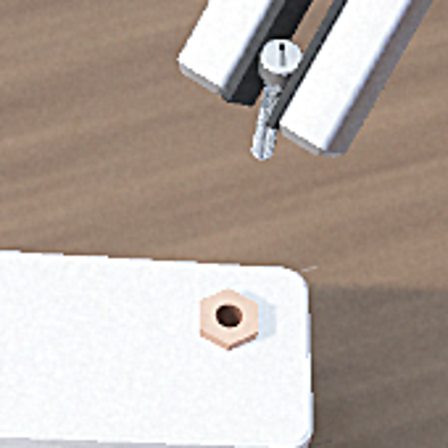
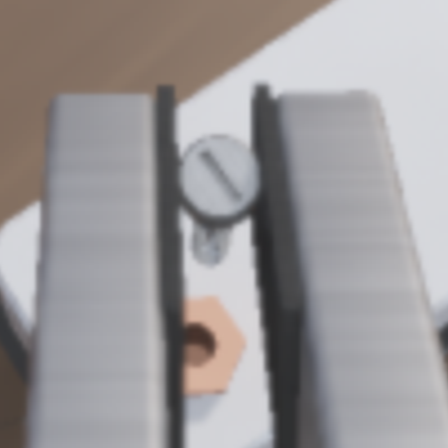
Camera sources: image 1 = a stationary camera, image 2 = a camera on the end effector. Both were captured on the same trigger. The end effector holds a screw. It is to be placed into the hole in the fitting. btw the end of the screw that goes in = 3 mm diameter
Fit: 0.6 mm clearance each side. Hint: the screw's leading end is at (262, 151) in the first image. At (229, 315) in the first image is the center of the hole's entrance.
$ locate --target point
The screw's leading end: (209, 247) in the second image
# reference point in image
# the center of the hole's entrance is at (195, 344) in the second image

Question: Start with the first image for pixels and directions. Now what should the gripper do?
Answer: It's lined up and straight, so push it straight in.
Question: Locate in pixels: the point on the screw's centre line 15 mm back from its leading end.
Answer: (275, 86)
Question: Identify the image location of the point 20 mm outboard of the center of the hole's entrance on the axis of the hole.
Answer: (242, 247)
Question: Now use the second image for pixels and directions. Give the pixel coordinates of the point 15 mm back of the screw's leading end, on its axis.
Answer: (216, 200)
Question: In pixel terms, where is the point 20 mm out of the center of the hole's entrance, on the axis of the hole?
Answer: (201, 306)
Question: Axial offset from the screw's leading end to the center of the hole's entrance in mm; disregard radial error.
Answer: 45 mm
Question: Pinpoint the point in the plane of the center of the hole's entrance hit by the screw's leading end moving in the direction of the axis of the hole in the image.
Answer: (194, 344)
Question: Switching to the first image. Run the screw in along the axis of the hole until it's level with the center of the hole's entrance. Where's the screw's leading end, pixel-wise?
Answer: (229, 316)
